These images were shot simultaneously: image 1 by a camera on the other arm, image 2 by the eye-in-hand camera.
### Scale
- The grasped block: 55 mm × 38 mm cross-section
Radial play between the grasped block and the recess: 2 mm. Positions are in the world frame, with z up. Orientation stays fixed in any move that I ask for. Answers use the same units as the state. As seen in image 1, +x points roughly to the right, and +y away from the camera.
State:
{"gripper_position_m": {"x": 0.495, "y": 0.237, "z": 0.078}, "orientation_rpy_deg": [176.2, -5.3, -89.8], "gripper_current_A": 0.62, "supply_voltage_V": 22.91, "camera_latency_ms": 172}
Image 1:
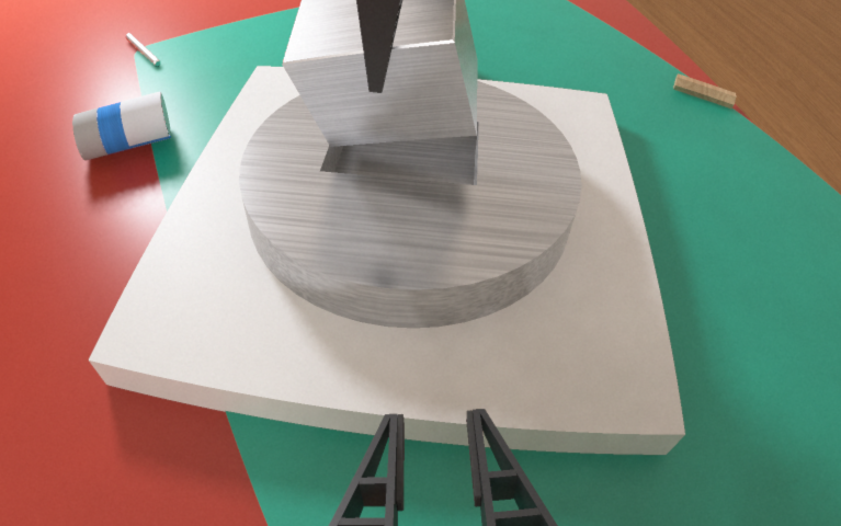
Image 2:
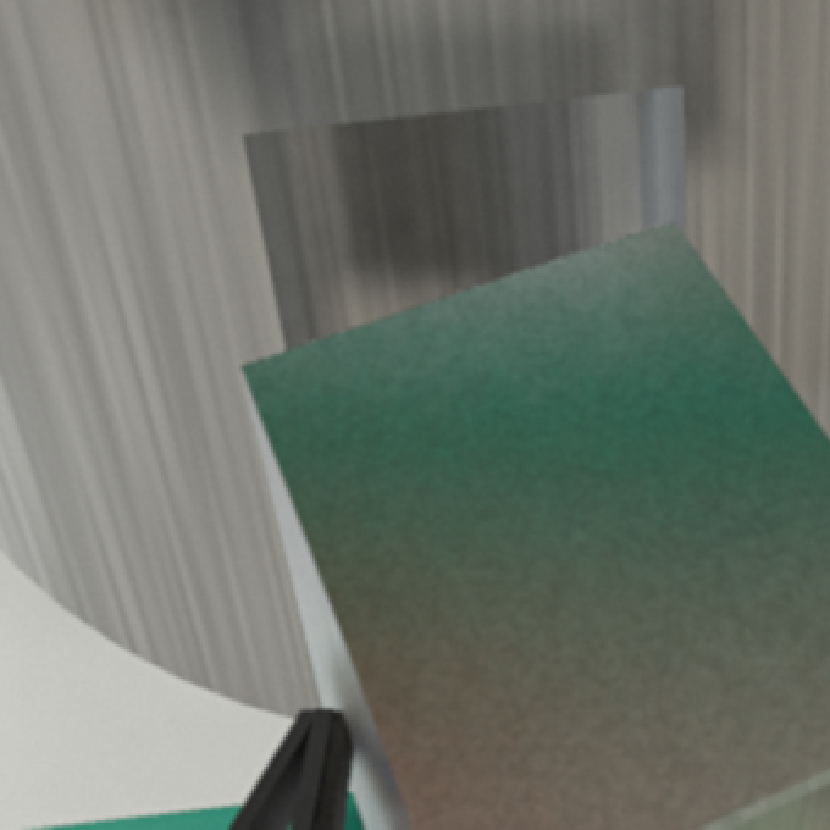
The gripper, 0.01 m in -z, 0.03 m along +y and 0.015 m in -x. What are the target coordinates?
{"x": 0.480, "y": 0.267, "z": 0.068}
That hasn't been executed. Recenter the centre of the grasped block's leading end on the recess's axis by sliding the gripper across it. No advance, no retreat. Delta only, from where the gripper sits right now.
{"x": 0.000, "y": -0.002, "z": 0.000}
